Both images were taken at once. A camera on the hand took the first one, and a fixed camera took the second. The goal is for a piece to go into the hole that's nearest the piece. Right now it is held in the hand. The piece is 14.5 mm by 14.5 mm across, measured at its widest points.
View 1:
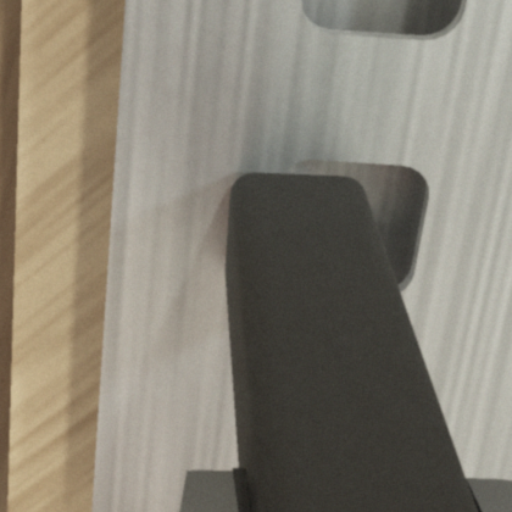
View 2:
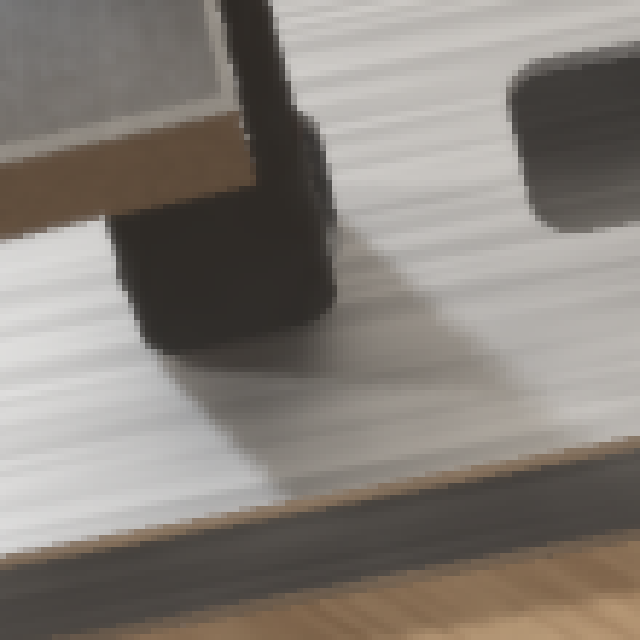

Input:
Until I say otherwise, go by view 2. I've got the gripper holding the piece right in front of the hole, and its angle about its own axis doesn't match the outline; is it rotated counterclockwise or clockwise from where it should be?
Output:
It's rotated 2° counterclockwise from where it should be.
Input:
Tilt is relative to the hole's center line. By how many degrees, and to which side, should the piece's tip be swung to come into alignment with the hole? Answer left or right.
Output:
2 degrees, left
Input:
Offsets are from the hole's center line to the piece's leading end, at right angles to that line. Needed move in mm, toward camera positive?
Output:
-6 mm
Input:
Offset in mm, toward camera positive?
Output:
6 mm
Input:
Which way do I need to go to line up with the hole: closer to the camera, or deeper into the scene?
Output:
Deeper into the scene.
